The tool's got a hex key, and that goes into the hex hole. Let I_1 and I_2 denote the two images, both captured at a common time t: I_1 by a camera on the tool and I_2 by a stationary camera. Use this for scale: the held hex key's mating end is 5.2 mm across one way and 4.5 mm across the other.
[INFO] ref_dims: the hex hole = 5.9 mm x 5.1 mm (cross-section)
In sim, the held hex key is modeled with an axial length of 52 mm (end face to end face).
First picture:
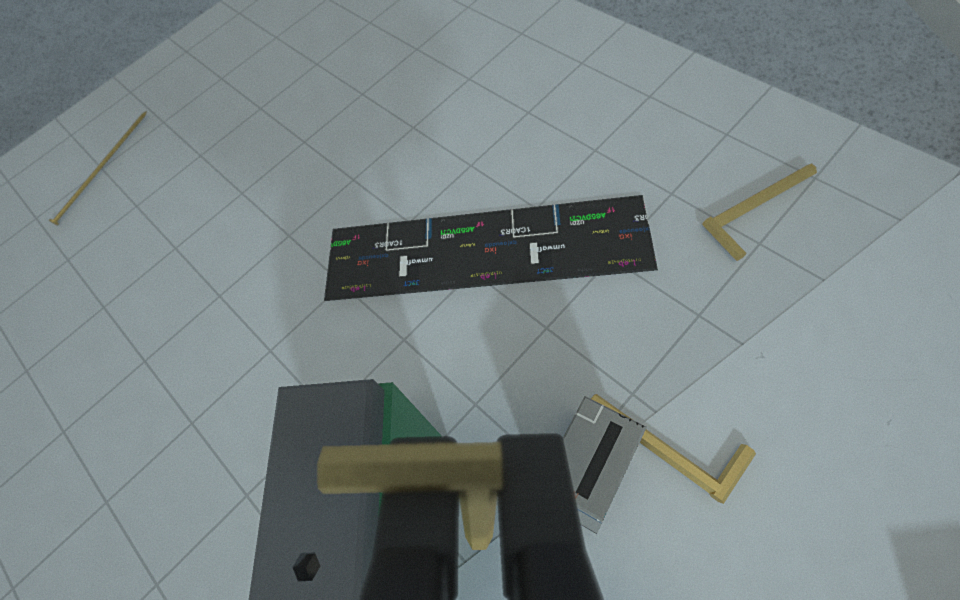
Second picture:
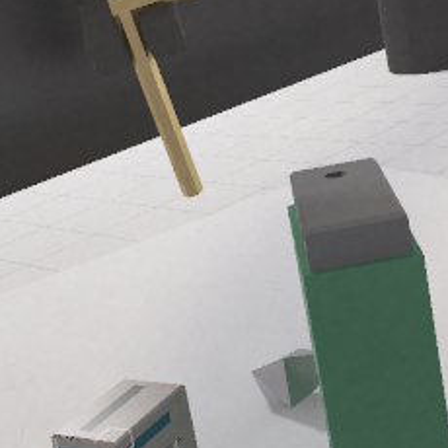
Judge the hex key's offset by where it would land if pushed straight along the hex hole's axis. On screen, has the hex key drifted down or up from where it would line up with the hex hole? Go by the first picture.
Up

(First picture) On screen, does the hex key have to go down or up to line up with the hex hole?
Down

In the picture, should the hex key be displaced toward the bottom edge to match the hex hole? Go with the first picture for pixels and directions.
Yes

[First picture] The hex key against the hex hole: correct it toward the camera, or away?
away

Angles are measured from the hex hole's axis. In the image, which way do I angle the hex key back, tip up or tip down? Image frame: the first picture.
Tip up

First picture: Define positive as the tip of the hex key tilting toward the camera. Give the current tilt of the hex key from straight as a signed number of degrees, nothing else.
-8
